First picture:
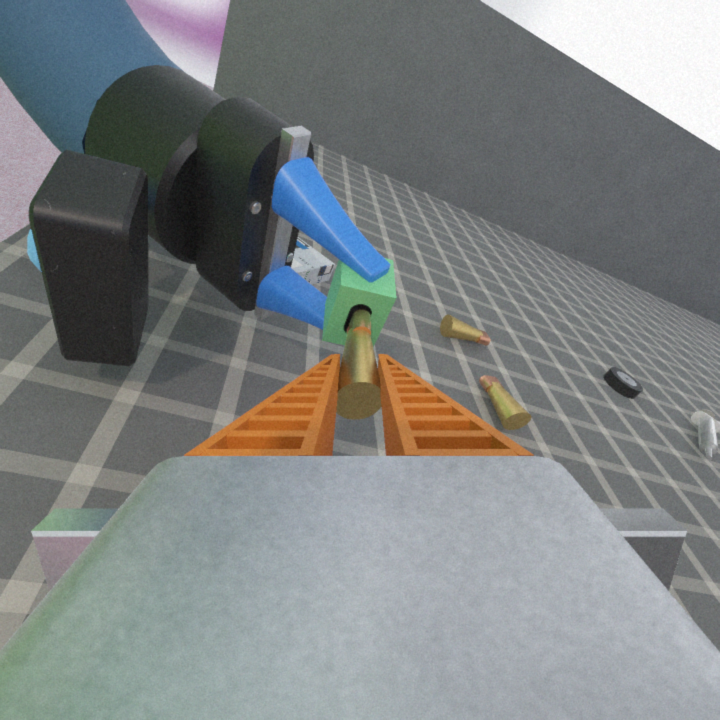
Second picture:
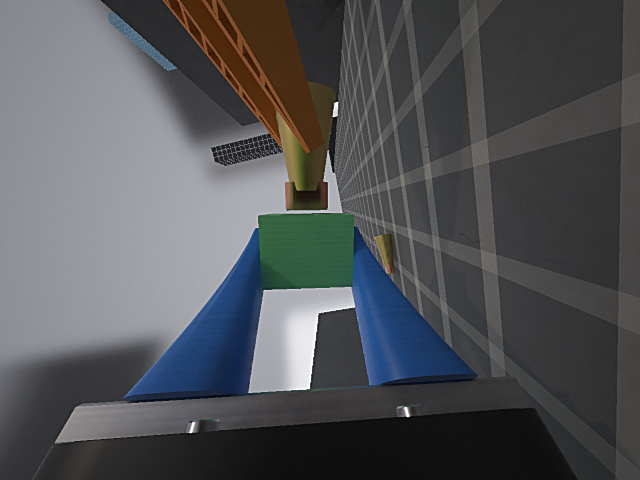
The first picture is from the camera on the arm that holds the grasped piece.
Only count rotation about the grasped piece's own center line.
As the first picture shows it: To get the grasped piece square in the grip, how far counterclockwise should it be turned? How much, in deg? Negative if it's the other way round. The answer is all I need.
17

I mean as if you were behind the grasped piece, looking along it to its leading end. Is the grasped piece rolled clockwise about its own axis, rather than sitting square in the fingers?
yes
